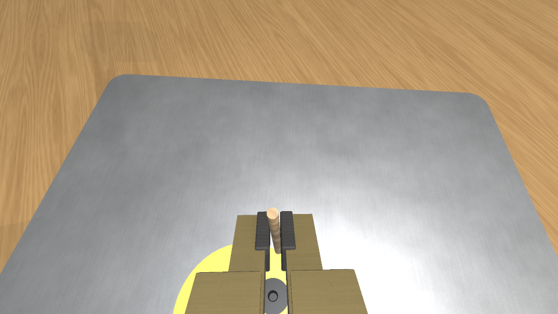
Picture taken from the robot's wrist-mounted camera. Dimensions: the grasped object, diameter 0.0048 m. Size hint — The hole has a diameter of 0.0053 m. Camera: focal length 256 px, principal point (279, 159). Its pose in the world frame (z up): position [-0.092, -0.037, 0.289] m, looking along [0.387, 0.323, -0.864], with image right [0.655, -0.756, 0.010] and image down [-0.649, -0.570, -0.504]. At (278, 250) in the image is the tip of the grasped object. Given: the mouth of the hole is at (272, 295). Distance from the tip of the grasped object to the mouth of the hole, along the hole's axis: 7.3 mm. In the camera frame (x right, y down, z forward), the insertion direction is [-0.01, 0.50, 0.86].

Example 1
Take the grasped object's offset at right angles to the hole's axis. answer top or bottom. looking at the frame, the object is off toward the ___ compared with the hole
top

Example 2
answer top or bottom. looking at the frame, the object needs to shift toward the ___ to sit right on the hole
bottom

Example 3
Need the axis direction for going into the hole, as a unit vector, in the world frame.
[0.00, 0.00, -1.00]

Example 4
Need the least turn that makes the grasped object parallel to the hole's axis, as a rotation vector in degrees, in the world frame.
[3, 1, 0]

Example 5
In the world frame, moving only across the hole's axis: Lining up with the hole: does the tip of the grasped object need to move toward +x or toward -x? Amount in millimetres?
21.2 mm -x

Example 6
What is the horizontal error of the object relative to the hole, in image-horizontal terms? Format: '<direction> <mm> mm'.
right 3.3 mm

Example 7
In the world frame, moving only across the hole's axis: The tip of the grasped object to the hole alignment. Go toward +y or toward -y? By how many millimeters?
14.0 mm -y

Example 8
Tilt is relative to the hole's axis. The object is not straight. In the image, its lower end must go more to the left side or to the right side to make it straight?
left

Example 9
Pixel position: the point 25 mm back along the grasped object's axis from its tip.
(276, 240)

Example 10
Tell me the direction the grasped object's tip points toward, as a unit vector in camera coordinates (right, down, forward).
[0.03, 0.52, 0.85]

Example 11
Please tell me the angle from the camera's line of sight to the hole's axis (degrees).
2

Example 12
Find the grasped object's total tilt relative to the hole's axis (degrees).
3

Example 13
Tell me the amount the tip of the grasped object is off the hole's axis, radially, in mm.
25.4
